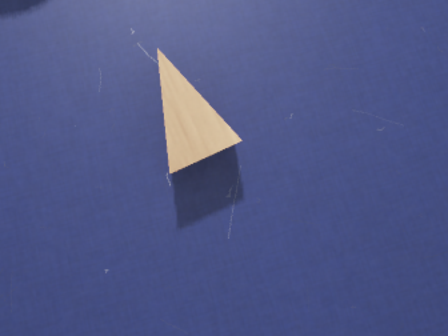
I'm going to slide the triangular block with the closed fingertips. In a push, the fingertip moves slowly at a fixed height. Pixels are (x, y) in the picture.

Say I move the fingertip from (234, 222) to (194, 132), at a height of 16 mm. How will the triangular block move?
It slides along with almost no turn.
